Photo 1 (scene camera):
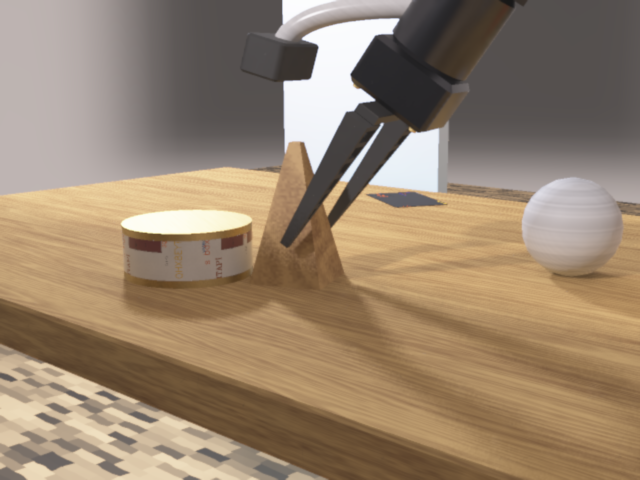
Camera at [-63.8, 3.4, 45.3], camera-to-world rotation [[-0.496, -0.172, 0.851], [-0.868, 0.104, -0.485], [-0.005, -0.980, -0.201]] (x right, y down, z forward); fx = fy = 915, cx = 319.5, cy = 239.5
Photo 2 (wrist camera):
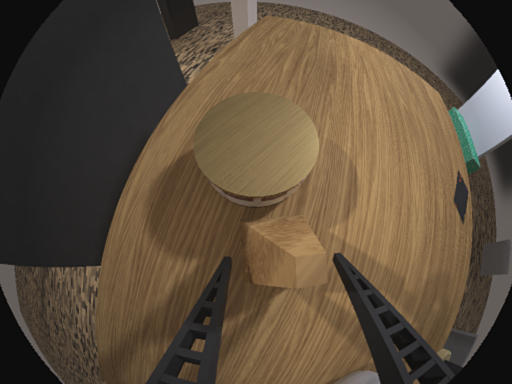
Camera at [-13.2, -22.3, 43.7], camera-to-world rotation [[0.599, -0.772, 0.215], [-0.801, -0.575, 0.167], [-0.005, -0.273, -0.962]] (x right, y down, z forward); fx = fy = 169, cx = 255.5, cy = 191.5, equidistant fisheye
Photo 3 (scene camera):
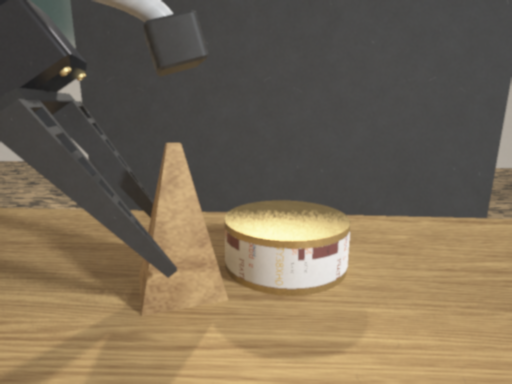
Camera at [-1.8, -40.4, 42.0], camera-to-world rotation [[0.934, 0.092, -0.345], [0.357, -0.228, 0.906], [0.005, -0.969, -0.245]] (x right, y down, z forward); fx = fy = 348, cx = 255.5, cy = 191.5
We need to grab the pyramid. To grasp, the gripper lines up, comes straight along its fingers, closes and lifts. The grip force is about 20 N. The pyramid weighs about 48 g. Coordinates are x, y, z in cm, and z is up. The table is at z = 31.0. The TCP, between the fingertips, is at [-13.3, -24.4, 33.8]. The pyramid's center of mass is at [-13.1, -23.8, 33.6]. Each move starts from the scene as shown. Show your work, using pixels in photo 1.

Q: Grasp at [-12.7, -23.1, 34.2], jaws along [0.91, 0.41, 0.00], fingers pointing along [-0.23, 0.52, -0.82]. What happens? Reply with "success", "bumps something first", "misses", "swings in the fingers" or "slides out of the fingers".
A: Open fingertips: [248, 224] and [323, 234]
Their height above the table: 3.2 cm
Way in: a finger hits the can at [251, 219].
Answer: bumps something first

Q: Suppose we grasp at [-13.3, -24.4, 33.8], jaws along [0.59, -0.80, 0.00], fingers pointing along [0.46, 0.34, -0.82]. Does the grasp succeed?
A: Open fingertips: [286, 244] and [325, 226]
Their height above the table: 2.8 cm
Way in: clear.
The fingers overlap it by 1.9 cm from their tips.
Width at the pads: 3.5 cm
Once gripped, the pads press on it about 15° from head-on.
Weight: about 48 g
Center of mass: [297, 239]
The pads can hold that.
Answer: Yes

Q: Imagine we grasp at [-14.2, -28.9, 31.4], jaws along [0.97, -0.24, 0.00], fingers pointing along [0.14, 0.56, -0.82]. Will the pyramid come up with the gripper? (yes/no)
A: Open fingertips: [357, 256] and [388, 276]
Their height above the table: 0.4 cm
Way in: clear.
Between the pads: nothing. They close 2.8 cm to the side of it.
Answer: no

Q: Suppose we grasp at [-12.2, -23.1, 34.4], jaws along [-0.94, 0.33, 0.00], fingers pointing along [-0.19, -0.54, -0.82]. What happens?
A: Open fingertips: [275, 217] and [288, 235]
Their height above the table: 3.4 cm
Way in: clear.
The fingers overlap it by 1.7 cm from their tips.
They meet a corner or a slope.
That's too steep for friction to hold.
Answer: It slips out as the fingers close.

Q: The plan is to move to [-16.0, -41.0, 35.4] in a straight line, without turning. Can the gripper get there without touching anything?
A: Path of the gripper's tip: [306, 235] to [531, 196]
Height above the table: 2.8 cm to 4.4 cm
After 1.6 cm, a finger hits the pyramid at [313, 241].
Answer: No

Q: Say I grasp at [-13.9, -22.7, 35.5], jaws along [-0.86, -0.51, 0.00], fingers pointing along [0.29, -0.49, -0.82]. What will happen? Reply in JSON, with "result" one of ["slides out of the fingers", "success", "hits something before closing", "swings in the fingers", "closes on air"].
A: Open fingertips: [247, 209] and [330, 217]
Their height above the table: 4.5 cm
Way in: clear.
The fingers overlap it by 0.5 cm from their tips.
They meet a corner or a slope.
That's too steep for friction to hold.
Answer: {"result": "slides out of the fingers"}

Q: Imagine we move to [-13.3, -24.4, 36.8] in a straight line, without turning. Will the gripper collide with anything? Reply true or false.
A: Path of the gripper's tip: [306, 235] to [306, 189]
Height above the table: 2.8 cm to 5.8 cm
Nothing is in the way.
Answer: false
